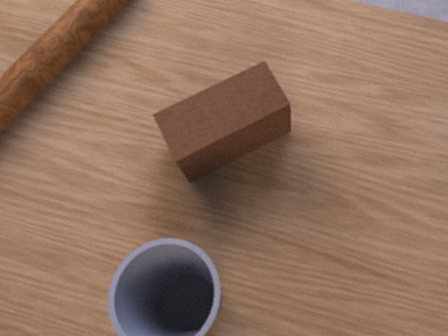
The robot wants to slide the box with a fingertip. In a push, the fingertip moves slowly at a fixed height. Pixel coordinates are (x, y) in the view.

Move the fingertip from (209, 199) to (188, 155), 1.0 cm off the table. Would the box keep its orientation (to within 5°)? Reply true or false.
false
